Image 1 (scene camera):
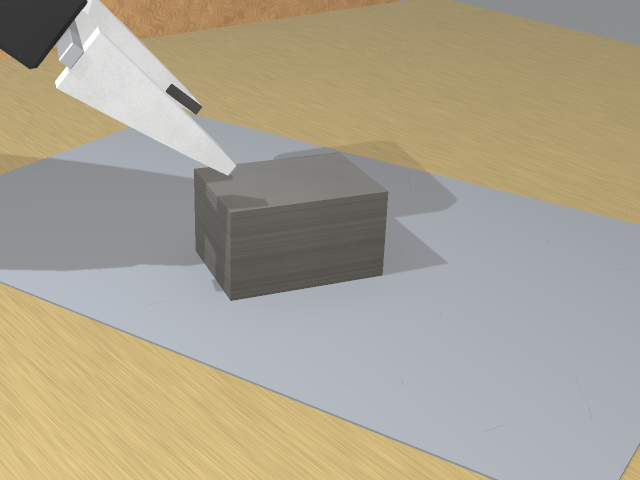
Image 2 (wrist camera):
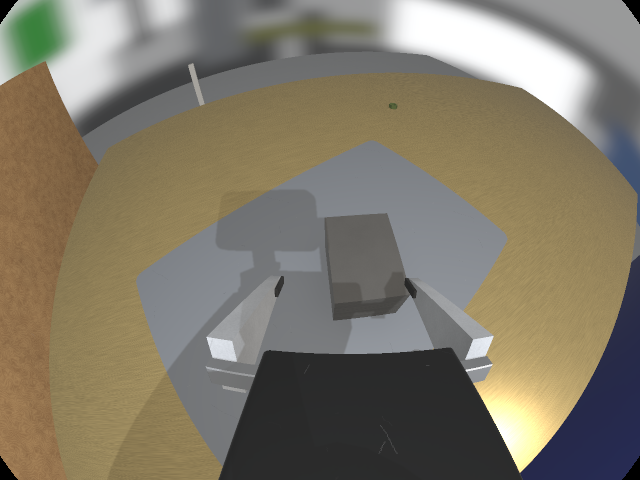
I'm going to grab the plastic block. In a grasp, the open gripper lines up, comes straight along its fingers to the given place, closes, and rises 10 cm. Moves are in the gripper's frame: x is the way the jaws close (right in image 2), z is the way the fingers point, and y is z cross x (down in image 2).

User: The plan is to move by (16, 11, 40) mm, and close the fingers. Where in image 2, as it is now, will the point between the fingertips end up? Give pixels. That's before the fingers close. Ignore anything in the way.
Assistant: (361, 273)

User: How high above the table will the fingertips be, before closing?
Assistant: 29 mm

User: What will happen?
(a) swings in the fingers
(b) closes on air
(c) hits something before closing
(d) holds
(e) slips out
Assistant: d
